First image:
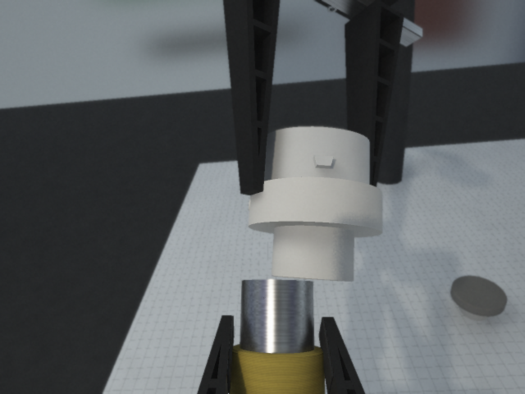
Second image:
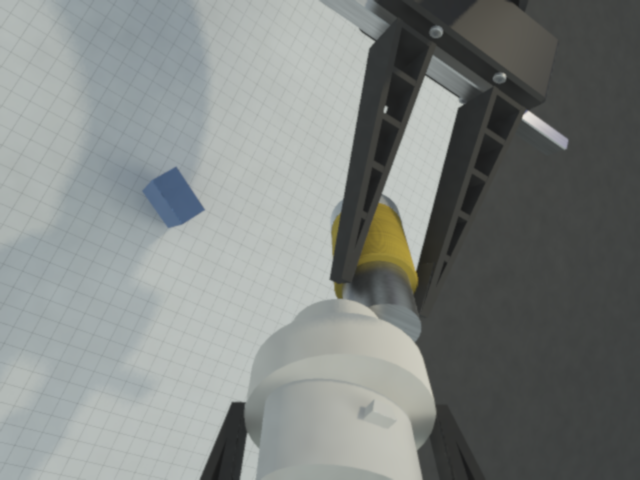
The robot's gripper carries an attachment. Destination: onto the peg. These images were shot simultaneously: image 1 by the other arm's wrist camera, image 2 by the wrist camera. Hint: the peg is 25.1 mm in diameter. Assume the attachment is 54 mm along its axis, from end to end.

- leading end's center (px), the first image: (311, 278)
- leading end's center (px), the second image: (335, 334)
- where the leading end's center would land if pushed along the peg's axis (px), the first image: (311, 282)
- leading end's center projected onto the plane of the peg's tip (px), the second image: (335, 331)
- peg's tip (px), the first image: (277, 281)

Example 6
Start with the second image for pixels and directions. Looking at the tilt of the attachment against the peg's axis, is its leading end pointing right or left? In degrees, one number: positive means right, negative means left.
0

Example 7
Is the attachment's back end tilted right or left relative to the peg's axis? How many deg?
0 deg

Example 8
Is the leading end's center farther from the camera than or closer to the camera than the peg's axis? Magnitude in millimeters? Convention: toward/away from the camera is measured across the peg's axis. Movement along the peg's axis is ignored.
closer, 2.0 mm

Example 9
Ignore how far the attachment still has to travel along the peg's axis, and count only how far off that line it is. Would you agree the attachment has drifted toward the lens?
Yes

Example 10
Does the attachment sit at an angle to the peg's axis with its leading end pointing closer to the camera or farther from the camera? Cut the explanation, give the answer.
farther

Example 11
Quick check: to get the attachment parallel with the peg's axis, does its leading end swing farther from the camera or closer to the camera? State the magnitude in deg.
closer, 5 deg
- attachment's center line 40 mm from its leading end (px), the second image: (341, 447)
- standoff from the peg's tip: 1.4 mm
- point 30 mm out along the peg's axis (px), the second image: (396, 413)

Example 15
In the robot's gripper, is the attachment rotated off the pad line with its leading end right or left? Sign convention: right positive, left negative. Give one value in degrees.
0
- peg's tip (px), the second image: (383, 331)

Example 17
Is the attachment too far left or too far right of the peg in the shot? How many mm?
Left, 15.6 mm

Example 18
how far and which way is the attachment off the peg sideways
15.6 mm left
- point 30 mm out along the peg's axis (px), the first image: (277, 198)
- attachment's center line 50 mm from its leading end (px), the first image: (316, 151)

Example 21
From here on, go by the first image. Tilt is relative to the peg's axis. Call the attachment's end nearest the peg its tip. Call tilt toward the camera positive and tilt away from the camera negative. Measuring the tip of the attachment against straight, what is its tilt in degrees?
-3°

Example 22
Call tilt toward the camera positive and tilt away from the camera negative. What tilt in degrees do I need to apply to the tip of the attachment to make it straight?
+3°
